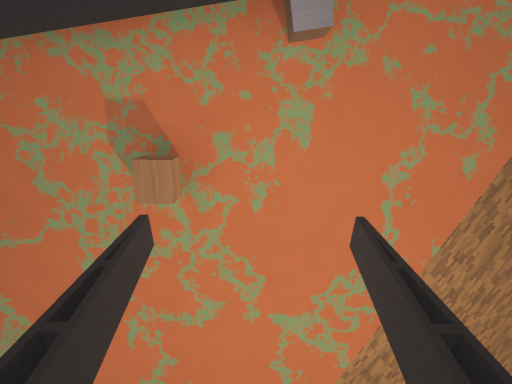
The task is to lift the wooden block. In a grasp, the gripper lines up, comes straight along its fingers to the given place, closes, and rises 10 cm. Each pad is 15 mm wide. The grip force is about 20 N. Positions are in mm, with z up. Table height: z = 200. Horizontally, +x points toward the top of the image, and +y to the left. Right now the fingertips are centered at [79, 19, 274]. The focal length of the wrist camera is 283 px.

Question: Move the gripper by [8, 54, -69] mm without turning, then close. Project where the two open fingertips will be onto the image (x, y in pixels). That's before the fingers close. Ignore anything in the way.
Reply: [102, 177] and [232, 179]

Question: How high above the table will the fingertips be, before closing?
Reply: 5 mm

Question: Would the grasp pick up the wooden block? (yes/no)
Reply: yes

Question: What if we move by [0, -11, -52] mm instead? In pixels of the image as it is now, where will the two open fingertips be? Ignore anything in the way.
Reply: [202, 196] and [341, 198]

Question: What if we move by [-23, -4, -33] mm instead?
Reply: [184, 246] and [336, 248]
